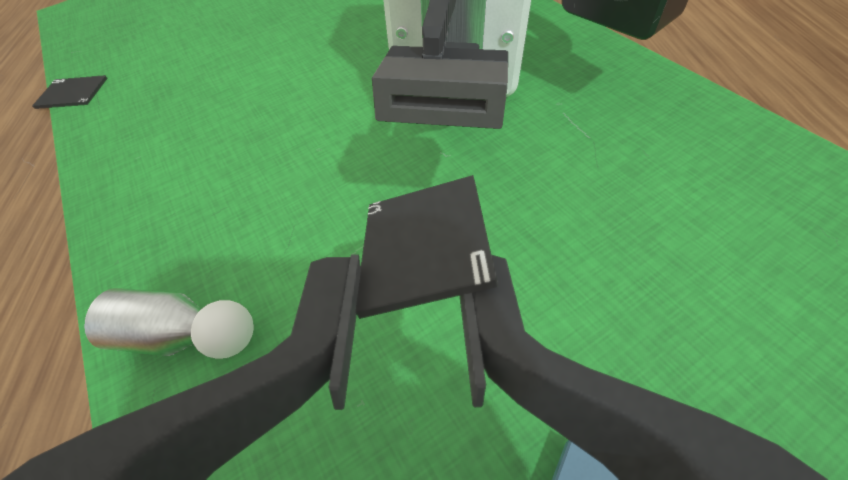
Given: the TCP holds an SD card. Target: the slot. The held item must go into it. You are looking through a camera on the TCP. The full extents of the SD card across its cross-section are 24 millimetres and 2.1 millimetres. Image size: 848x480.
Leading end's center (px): (421, 193)
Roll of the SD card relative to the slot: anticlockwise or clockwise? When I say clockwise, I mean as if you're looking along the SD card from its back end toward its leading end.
Anticlockwise
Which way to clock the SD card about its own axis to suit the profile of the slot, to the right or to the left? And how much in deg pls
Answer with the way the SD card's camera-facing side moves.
17° right
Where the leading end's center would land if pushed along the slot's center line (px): (438, 129)
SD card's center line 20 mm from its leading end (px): (423, 252)
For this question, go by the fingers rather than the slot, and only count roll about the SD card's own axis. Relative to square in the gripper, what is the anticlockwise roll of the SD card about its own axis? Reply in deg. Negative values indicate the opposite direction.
17
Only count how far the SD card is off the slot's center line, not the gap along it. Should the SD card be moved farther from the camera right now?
No
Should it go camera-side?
Yes.
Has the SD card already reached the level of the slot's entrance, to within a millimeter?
No
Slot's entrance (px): (437, 103)
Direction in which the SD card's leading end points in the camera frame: [-0.01, -0.62, 0.78]
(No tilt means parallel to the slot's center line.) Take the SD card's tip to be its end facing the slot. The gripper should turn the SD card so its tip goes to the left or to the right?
So the tip goes to the right.
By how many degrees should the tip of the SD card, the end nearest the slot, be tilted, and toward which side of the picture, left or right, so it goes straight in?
9° to the right
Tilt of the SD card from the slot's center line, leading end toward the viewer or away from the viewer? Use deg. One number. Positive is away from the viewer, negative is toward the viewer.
6
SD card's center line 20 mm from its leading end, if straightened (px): (404, 256)
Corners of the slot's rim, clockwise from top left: (391, 95), (485, 101), (484, 111), (391, 105)
